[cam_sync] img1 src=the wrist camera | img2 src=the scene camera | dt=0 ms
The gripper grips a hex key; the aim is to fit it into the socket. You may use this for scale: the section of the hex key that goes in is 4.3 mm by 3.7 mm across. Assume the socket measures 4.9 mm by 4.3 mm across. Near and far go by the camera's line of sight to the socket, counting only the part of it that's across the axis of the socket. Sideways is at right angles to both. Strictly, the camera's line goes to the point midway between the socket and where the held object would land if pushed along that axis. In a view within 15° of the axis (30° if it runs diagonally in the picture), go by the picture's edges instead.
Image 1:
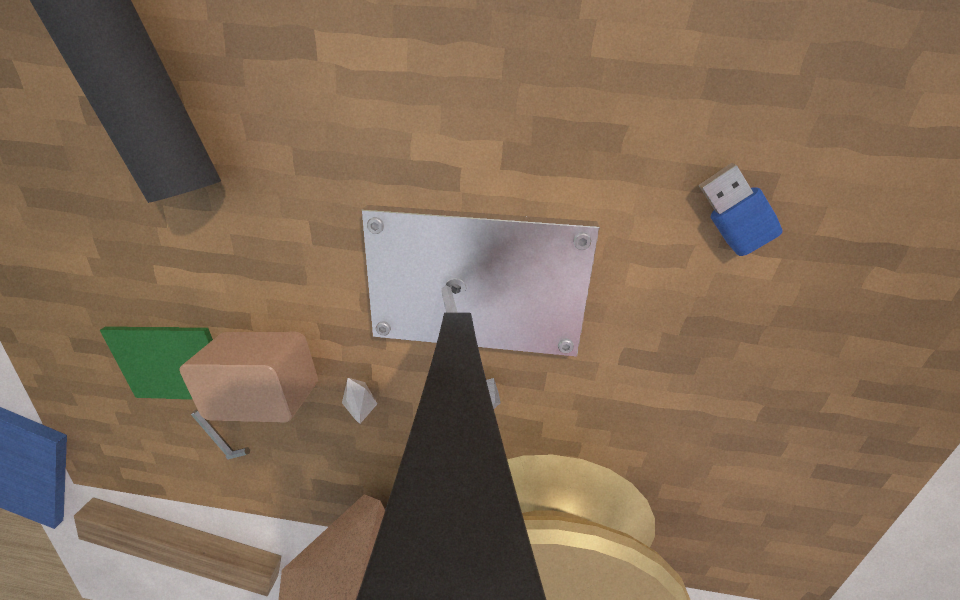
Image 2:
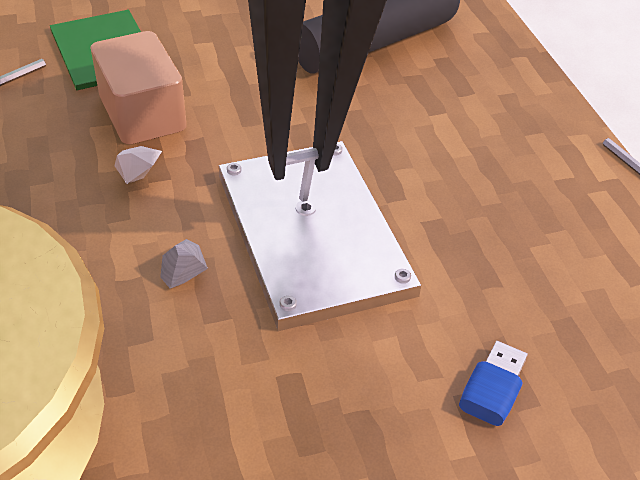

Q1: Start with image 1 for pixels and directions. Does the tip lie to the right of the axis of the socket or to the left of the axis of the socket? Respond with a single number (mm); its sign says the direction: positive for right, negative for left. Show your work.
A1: Tip at (446, 289), socket at (455, 288)
Gap along the axis ≈ 2.0 mm
Pushed straight in, it lands at (447, 287)
Its miss has a component of 8.2 px left
Scale that way ≈ 2.51 px/mm
Offset = 8.2 / 2.51 = 3.3 mm
Answer: -3.3
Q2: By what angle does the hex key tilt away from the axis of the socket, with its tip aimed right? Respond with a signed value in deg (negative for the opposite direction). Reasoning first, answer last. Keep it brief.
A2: Tip at (446, 289)
10 mm back along its center line: (449, 302)
If it were straight, that would be at (441, 301)
The difference has a component of 7.7 px right
At about 2.66 px/mm, that's 7.7 / 2.66 = 2.9 mm
Its tail end leans asin(2.9 / 10) = 17° that way, so its tip points left
Answer: -17
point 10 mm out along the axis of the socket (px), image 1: (451, 300)
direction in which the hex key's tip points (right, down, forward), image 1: [-0.18, -0.48, 0.86]
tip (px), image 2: (303, 197)
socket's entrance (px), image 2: (305, 206)
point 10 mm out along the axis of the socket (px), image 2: (306, 188)
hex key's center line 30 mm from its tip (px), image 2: (310, 158)
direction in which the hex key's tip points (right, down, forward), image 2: [-0.10, 0.45, 0.89]
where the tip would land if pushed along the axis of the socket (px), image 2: (303, 201)
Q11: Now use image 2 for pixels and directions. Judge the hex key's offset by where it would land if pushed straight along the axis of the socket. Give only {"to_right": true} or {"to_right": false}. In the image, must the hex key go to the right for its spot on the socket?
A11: {"to_right": true}
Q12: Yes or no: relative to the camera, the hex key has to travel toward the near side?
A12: Yes
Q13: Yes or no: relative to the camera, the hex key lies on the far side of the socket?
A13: Yes
